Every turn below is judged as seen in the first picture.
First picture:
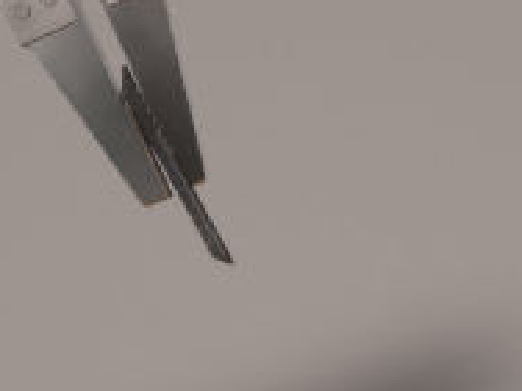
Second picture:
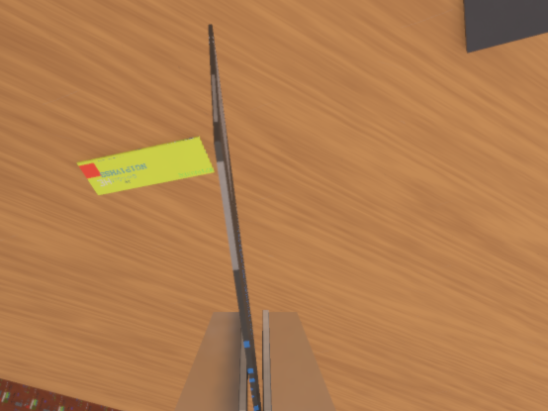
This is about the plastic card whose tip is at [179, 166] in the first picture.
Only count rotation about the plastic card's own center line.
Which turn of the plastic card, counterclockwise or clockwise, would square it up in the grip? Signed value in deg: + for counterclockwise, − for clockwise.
-5
